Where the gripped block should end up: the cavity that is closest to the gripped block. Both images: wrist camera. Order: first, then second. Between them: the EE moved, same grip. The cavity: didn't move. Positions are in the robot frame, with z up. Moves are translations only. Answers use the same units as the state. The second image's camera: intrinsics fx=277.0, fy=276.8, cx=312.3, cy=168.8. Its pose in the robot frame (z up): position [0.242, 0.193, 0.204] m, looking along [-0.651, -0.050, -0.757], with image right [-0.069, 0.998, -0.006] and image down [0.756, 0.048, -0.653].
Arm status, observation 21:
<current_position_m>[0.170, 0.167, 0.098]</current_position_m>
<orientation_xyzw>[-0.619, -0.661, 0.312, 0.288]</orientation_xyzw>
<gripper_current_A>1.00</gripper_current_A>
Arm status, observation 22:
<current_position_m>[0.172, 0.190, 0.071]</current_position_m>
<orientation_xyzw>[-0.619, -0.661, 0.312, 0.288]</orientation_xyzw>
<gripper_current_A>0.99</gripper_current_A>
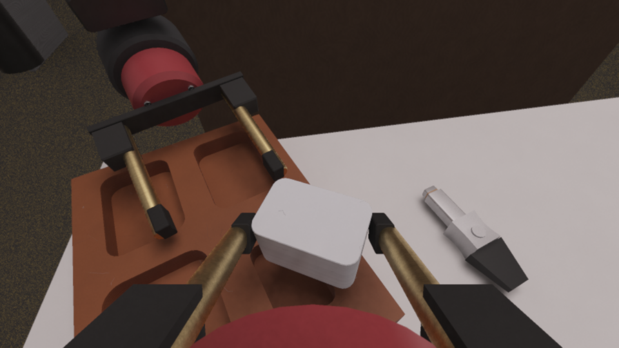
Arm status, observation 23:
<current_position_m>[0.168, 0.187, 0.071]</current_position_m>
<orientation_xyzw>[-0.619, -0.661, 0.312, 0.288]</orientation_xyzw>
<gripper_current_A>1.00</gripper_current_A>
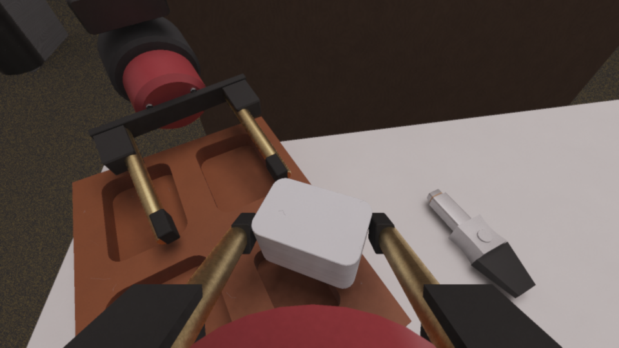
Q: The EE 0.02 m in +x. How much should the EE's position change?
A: [0.020, 0.000, 0.000]
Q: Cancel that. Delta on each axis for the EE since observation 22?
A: [-0.004, -0.003, 0.000]
